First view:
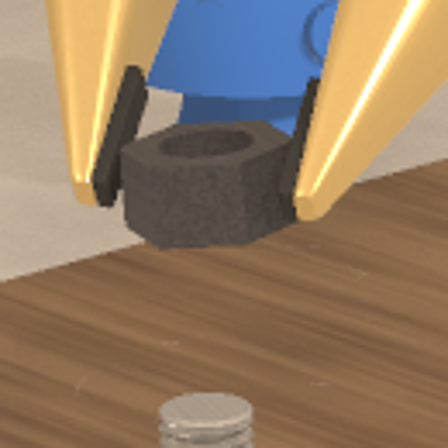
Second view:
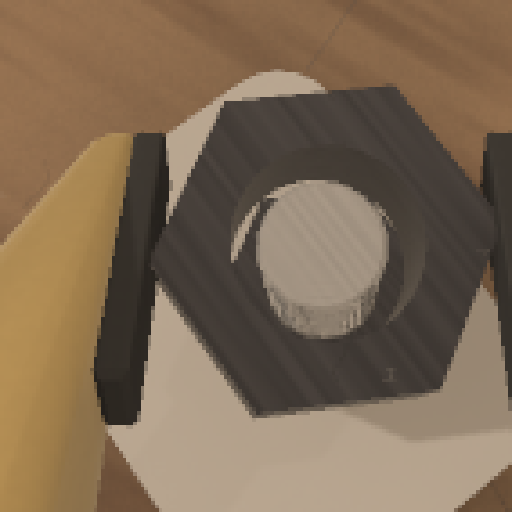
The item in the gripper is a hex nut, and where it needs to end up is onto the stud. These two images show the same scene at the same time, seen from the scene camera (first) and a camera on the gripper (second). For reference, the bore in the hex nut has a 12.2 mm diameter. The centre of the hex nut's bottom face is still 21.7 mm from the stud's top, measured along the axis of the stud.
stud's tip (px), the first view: x=205, y=407
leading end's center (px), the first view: x=214, y=225
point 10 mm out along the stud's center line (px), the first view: x=203, y=329
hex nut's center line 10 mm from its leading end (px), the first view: x=206, y=145
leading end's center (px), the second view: x=317, y=266
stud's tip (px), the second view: x=322, y=244
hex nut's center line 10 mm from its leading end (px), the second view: x=328, y=241
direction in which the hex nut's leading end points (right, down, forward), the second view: [-0.07, 0.33, 0.94]
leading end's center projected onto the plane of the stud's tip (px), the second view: x=319, y=304
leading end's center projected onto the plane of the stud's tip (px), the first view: x=219, y=393

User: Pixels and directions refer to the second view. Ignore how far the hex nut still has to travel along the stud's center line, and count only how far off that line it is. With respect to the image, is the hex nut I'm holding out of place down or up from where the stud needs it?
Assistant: down

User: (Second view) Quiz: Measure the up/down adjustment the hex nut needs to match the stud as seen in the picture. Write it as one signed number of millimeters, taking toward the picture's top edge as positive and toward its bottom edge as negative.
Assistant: +5.2 mm

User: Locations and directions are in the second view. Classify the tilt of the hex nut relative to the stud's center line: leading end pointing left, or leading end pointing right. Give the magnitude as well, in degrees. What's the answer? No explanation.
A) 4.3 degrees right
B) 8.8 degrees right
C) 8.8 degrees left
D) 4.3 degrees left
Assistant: D

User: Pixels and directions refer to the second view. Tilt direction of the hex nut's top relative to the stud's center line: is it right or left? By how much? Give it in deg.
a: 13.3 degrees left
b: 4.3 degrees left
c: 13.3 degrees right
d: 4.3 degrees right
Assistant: d

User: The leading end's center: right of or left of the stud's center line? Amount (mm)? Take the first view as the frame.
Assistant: right, 1.7 mm

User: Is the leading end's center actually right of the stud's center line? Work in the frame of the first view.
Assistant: yes
